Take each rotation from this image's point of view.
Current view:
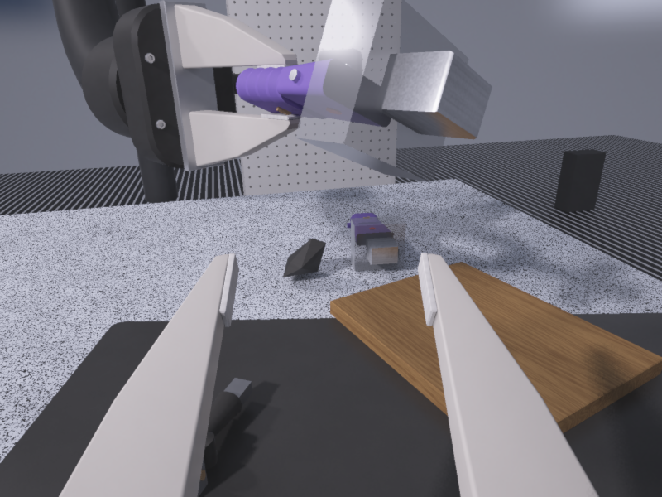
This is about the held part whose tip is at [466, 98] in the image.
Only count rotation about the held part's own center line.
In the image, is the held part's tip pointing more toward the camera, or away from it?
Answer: toward
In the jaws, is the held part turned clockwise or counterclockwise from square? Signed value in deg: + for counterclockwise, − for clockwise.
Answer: -24
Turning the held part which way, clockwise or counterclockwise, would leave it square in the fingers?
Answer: counterclockwise
